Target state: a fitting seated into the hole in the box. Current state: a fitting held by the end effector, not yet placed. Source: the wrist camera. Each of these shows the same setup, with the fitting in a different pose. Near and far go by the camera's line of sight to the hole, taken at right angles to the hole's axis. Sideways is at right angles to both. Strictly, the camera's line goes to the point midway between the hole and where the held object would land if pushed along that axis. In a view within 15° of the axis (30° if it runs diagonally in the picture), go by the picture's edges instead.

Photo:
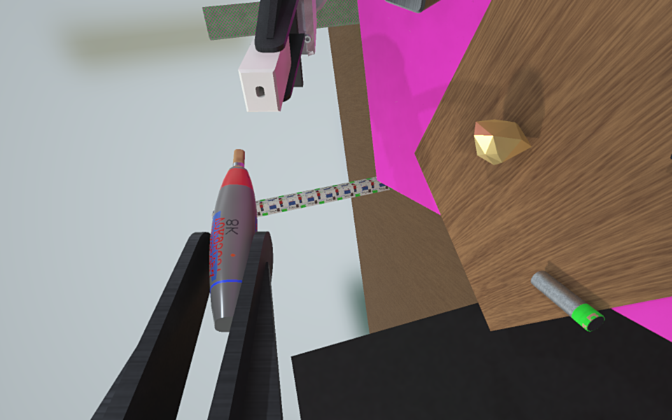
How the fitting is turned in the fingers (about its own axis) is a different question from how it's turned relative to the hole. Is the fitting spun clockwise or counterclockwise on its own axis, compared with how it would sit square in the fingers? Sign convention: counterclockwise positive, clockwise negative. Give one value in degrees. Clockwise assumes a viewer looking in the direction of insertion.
-15
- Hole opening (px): (260, 91)
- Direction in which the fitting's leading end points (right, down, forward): [-0.15, -0.74, 0.66]

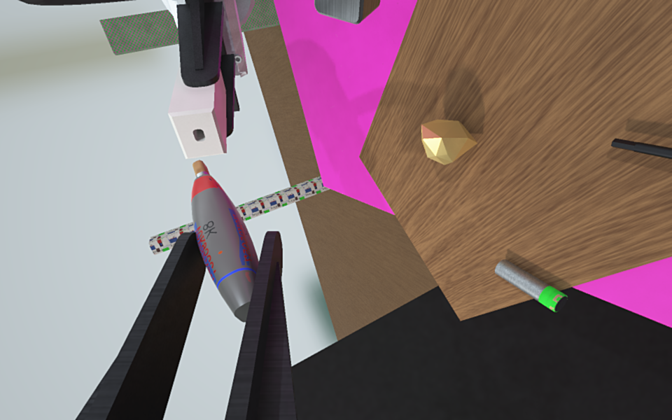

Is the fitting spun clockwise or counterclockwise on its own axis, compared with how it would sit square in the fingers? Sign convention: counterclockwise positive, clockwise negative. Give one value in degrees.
14
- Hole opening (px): (199, 135)
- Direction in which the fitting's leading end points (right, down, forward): [-0.45, -0.63, 0.64]

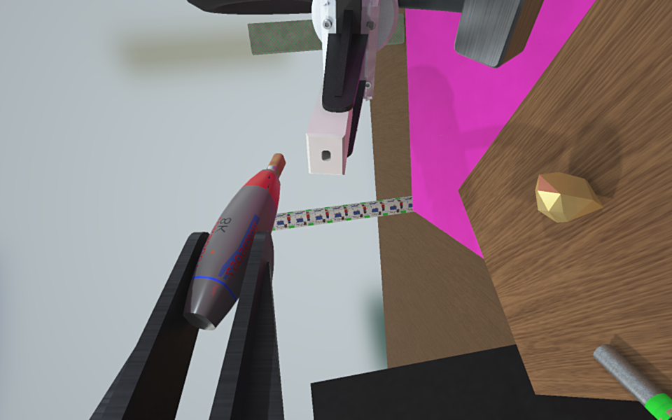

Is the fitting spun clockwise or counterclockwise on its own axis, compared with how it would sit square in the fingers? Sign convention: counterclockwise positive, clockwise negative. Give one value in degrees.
10
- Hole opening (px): (326, 155)
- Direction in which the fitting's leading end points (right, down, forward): [0.18, -0.70, 0.69]

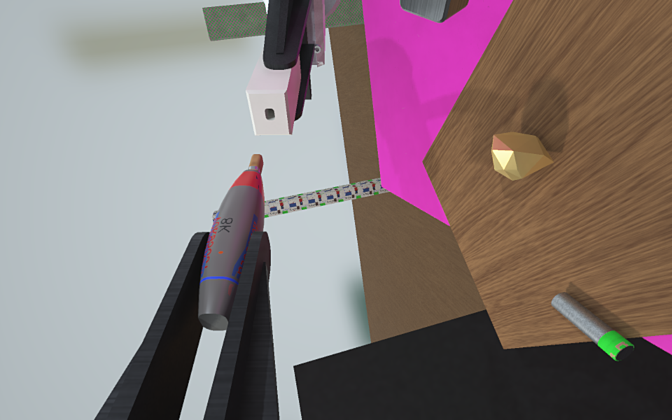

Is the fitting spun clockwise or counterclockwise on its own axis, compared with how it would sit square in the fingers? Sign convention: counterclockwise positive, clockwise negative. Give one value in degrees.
0
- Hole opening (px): (269, 114)
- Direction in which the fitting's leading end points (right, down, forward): [-0.01, -0.70, 0.71]

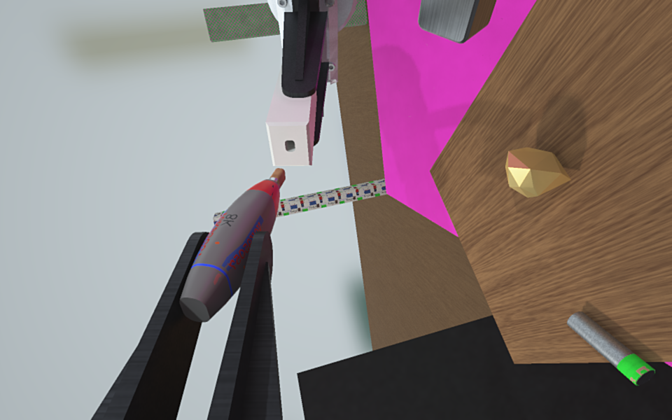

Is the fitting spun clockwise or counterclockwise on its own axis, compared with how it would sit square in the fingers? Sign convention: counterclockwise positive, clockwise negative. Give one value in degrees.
-1
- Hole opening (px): (290, 146)
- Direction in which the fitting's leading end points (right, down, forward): [0.17, -0.57, 0.81]

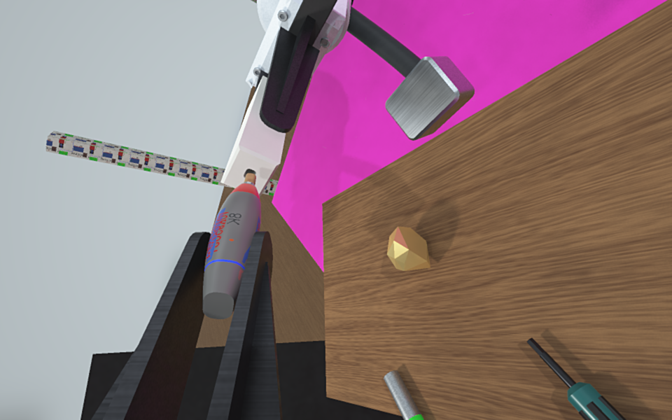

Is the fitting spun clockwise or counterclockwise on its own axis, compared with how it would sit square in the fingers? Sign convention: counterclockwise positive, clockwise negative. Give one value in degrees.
-15
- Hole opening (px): (249, 174)
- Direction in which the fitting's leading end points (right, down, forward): [-0.10, -0.52, 0.85]

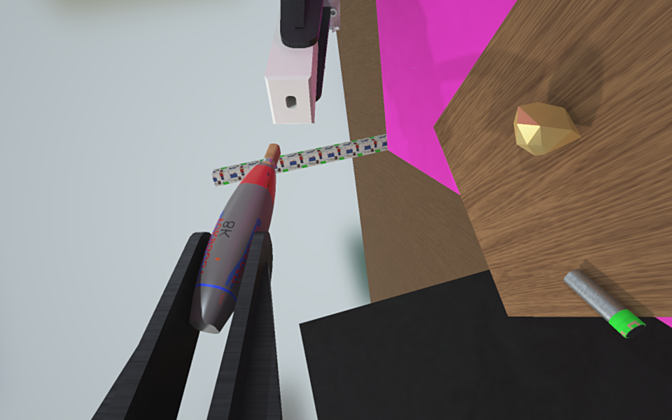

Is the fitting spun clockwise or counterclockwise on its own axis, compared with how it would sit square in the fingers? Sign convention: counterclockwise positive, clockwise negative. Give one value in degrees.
0
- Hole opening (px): (291, 102)
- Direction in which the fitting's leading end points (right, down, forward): [0.16, -0.78, 0.60]
